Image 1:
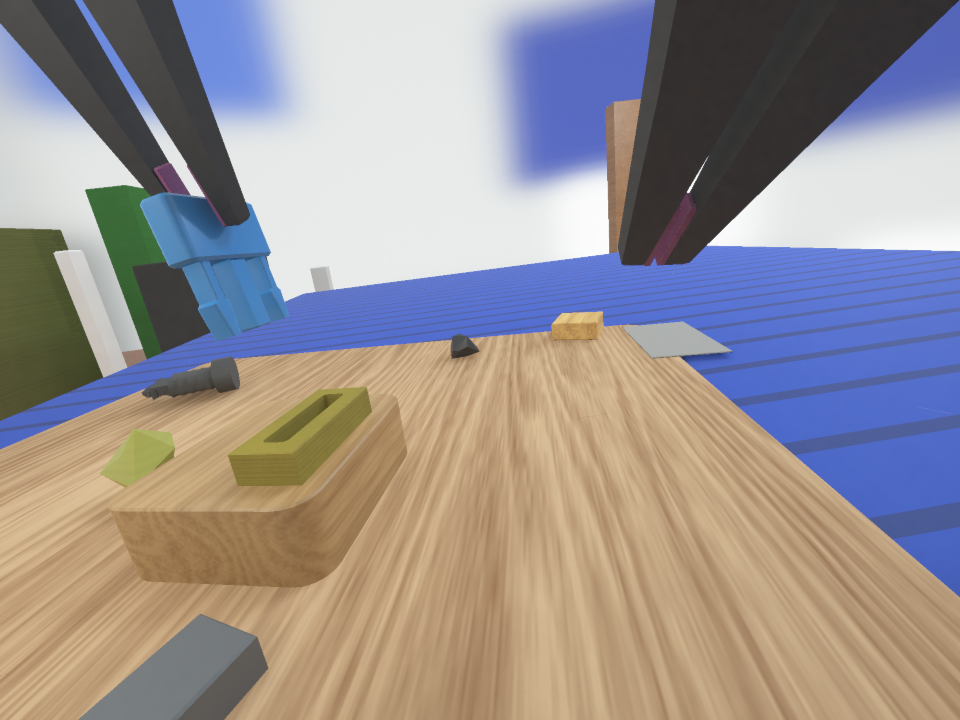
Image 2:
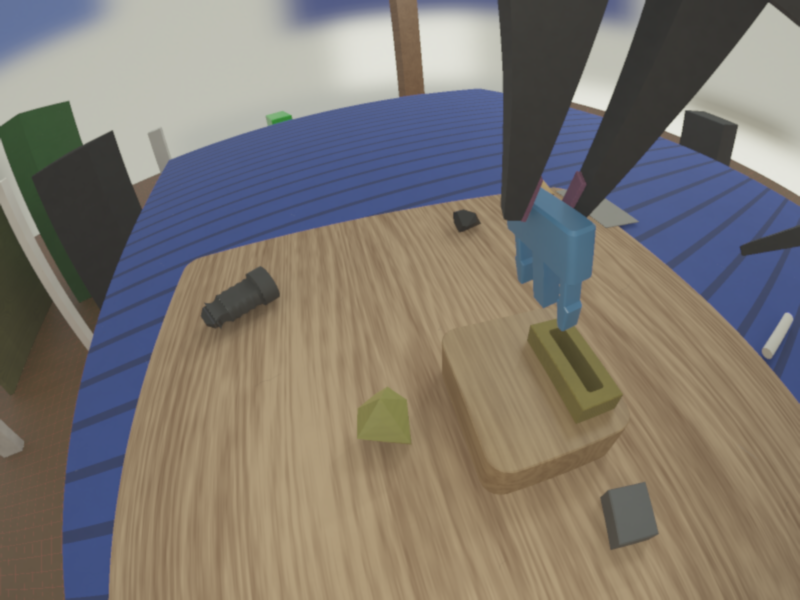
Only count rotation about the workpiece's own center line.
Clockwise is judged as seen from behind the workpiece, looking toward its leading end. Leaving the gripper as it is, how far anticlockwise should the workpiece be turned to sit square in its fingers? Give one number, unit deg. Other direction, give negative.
-14.7
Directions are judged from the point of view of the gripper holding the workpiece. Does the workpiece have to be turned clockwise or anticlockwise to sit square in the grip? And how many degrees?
14.7 degrees clockwise
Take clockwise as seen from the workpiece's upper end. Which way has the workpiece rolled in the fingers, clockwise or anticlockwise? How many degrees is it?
14.7 degrees anticlockwise
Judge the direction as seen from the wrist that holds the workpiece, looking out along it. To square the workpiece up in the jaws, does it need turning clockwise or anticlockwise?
Clockwise
